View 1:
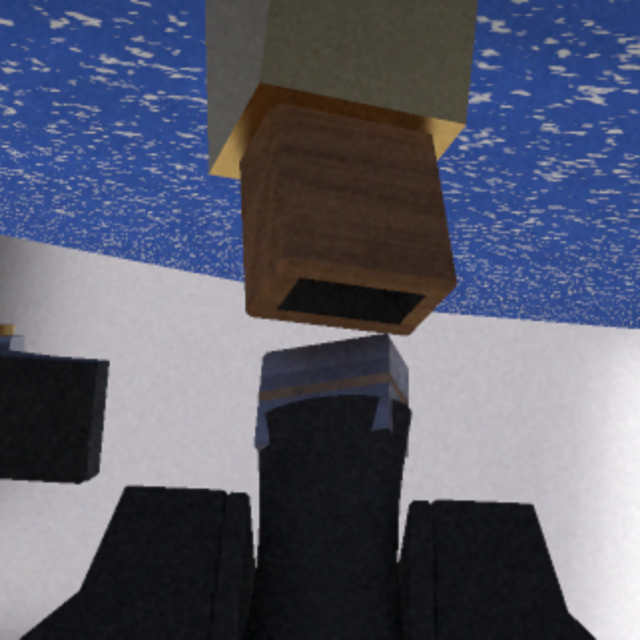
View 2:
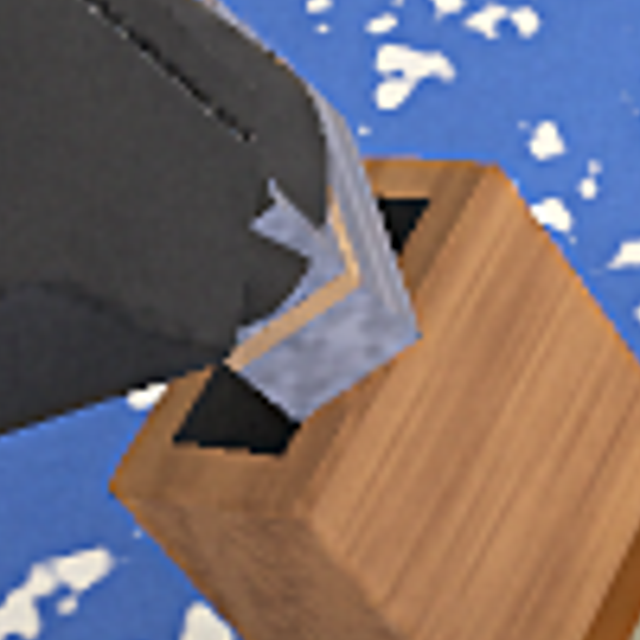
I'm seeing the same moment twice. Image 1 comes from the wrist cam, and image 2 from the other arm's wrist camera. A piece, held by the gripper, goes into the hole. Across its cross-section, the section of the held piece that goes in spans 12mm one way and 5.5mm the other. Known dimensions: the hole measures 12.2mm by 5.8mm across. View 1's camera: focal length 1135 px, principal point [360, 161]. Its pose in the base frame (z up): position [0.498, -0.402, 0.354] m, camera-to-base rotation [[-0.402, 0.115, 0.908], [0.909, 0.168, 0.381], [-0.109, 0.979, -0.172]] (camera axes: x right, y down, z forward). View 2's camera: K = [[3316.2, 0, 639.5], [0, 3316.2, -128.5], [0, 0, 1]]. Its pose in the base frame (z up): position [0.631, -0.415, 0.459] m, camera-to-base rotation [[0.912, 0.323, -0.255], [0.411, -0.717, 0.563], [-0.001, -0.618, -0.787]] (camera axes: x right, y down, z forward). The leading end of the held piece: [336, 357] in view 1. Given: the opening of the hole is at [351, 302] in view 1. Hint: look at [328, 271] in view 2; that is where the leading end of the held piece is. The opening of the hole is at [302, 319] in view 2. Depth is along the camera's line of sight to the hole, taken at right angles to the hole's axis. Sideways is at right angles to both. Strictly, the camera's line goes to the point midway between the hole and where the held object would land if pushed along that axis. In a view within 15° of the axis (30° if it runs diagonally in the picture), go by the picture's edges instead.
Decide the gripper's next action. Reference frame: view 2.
Tilt the piece's back end 8° right and 3° farther from the camera, pivoting on its tip. Turn it 43° clockwise, as seen from its back end. Shift the piece 1.9 mm left and 3.4 mm farther from the camera. Then push it straight in.

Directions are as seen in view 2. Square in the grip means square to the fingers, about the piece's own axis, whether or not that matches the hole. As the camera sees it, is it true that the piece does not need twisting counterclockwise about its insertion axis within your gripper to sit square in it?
Yes

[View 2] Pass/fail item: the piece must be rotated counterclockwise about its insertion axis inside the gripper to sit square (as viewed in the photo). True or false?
False
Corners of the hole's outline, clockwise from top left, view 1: [300, 277], [426, 295], [399, 324], [276, 309]
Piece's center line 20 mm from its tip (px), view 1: [325, 579]
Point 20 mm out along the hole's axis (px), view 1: [374, 524]
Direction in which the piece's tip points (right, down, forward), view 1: [0.03, -0.76, 0.65]
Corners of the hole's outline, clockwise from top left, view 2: [320, 192], [431, 199], [282, 457], [170, 442]
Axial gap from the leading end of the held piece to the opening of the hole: 3.6 mm
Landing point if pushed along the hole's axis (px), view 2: [375, 331]
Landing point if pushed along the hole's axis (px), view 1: [332, 322]

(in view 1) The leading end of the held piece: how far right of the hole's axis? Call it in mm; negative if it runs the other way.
-1.9
